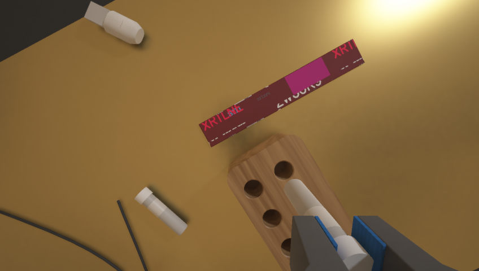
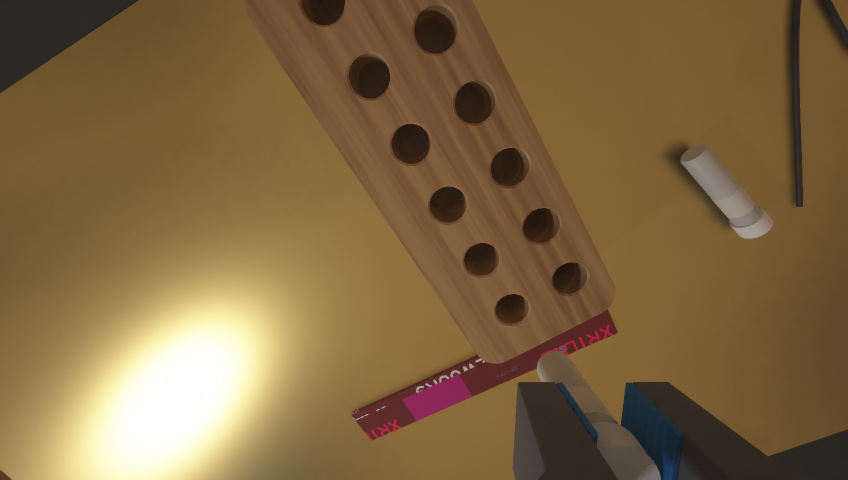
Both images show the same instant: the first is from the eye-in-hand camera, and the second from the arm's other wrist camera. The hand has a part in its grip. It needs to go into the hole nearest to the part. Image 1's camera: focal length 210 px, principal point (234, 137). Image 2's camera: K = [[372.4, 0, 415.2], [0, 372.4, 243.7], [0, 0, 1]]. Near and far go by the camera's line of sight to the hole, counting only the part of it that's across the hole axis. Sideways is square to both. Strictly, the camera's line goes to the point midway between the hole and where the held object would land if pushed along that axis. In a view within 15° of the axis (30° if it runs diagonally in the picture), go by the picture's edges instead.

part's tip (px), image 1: (293, 187)
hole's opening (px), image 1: (283, 170)
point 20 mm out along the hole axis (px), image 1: (291, 177)
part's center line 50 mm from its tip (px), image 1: (354, 269)
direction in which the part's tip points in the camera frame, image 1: [-0.13, -0.30, 0.94]
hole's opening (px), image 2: (512, 309)
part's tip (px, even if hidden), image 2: (554, 367)
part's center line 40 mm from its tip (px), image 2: (600, 446)
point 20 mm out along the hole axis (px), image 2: (526, 337)
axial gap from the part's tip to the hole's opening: 3.79 cm
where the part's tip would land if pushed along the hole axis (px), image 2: (521, 308)
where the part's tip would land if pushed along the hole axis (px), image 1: (278, 171)
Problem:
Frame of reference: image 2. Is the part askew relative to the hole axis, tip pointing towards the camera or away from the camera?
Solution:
away
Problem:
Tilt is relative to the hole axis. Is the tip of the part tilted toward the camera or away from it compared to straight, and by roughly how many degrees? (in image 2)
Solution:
Away from the camera, 16.2°
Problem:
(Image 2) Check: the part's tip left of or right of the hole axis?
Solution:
right
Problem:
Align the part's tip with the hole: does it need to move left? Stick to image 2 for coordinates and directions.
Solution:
yes
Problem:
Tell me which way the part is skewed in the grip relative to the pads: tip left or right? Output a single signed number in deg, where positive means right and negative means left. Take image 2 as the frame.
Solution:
7.4
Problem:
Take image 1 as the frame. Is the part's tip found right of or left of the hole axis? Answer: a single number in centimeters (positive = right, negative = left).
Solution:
-0.36
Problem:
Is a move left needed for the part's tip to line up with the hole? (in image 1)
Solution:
no
